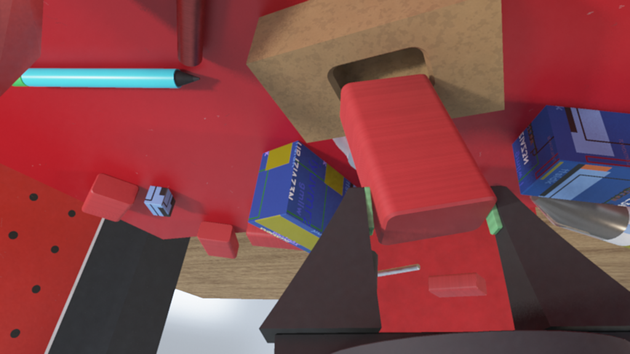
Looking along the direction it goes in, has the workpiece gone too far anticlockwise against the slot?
No

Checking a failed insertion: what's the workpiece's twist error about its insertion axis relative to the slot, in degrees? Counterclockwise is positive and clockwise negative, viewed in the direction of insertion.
-24°

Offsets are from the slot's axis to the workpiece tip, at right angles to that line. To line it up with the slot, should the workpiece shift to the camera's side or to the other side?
the camera's side

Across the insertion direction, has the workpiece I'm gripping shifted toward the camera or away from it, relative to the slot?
It has shifted away from the camera.

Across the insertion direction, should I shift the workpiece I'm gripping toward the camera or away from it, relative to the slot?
I should shift it toward the camera.

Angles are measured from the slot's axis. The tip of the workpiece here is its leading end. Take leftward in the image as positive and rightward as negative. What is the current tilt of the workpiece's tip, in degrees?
17°

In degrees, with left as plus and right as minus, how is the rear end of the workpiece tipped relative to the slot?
-17°

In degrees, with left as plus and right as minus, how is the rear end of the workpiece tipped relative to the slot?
-17°

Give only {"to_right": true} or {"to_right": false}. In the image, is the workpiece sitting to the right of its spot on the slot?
{"to_right": true}

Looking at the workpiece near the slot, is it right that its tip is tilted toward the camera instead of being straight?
No

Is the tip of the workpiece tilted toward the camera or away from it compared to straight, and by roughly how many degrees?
Away from the camera, 6°

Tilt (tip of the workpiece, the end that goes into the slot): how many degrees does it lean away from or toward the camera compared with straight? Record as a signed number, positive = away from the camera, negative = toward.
6°
